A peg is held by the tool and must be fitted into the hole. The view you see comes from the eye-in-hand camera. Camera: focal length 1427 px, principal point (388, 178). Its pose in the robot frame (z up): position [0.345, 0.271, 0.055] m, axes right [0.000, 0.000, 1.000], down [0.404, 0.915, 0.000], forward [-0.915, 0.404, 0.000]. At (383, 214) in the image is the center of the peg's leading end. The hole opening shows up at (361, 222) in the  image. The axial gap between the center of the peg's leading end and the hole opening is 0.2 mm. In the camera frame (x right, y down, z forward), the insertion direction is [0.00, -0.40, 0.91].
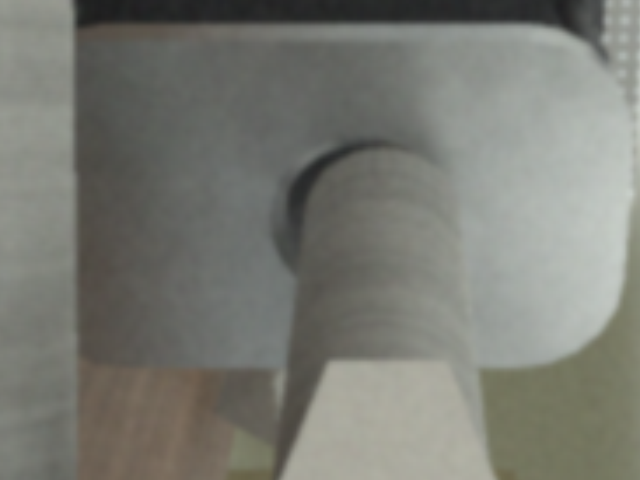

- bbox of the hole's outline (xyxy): [283, 150, 439, 291]
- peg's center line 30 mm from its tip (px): (382, 317)
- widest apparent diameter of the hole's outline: 156 px
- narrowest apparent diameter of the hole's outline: 141 px
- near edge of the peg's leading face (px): (384, 155)
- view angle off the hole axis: 26°
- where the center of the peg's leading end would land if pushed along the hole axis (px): (383, 214)
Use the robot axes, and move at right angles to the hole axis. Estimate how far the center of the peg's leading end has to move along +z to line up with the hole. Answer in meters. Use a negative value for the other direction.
-0.0031
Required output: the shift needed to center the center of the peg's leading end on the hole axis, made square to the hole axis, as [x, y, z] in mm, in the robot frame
[0.0, 1.3, -3.1]
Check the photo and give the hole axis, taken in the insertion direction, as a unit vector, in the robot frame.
[-1.00, 0.00, 0.00]
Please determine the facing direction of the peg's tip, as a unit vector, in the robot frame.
[-1.00, 0.00, 0.00]
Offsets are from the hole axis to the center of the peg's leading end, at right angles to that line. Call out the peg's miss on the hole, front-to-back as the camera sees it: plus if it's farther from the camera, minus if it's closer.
-1.4 mm
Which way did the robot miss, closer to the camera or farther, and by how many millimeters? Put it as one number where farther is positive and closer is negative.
-1.4 mm
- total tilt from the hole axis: 0°
